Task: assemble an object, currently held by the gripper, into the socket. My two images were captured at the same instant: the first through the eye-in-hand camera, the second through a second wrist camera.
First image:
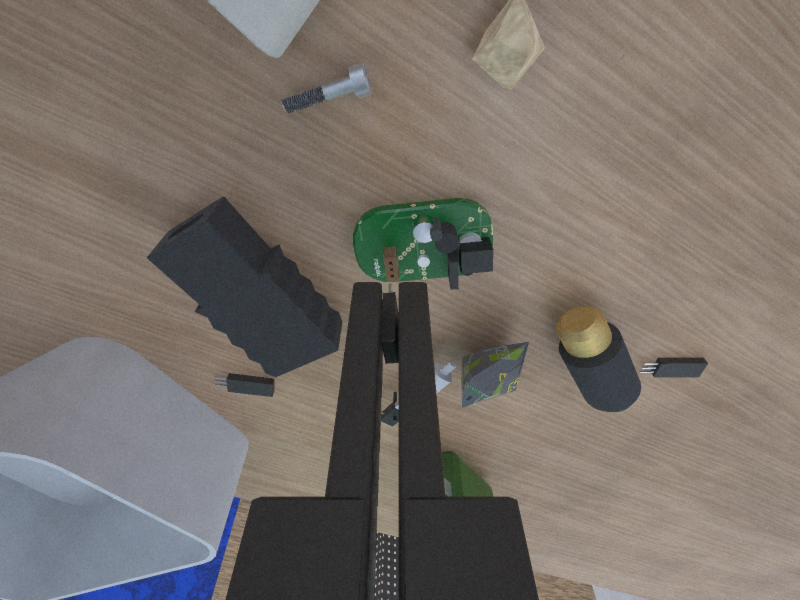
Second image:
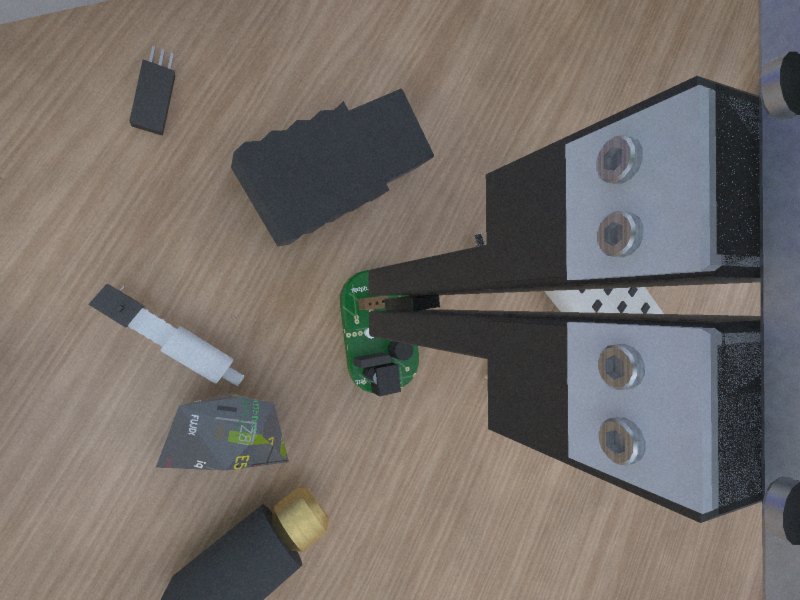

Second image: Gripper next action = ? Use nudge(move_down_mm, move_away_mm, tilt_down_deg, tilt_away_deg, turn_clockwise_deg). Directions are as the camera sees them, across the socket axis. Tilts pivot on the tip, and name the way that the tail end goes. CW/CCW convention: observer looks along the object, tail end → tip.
nudge(-0.1, -0.1, 0, 1, 0)
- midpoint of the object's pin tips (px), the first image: (391, 291)
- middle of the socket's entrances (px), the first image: (391, 269)
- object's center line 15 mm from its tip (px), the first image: (390, 325)
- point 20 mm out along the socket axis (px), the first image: (390, 309)
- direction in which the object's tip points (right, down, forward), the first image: [0.00, -0.64, 0.77]
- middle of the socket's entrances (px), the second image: (377, 302)
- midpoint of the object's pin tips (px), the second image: (390, 302)
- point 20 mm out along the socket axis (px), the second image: (400, 302)
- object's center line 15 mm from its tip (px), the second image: (409, 302)
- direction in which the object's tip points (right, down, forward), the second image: [-0.40, 0.00, 0.92]
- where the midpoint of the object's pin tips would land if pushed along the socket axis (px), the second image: (377, 303)
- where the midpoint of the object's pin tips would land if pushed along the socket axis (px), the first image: (391, 269)
